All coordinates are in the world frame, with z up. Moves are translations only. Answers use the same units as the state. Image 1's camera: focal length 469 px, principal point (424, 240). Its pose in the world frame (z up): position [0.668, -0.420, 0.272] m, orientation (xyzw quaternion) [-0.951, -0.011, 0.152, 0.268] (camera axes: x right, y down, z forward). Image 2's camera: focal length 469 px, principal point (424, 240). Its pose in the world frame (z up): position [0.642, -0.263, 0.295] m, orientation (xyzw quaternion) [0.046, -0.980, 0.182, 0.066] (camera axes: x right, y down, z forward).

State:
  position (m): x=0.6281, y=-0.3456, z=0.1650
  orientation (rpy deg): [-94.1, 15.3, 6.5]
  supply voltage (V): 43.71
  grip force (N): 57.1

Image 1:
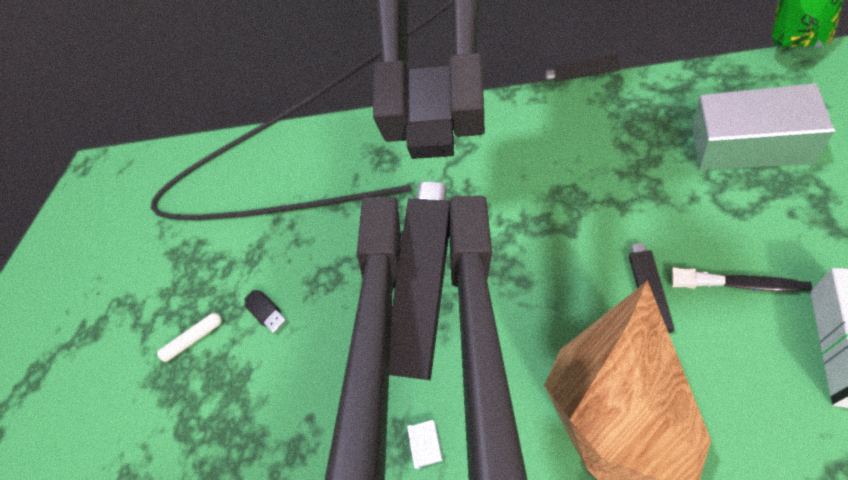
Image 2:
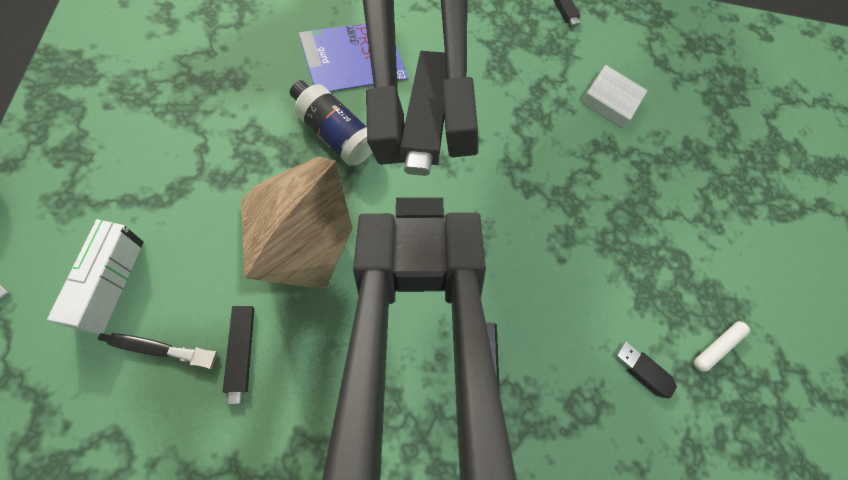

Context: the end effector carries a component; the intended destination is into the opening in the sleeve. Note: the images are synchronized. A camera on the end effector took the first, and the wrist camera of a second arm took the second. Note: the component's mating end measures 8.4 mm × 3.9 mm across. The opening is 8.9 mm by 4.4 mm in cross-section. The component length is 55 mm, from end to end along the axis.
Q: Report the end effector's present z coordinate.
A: 0.1650 m

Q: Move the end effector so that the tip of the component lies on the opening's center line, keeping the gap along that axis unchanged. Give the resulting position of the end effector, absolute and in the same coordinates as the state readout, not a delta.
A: x=0.6267, y=-0.3447, z=0.1620
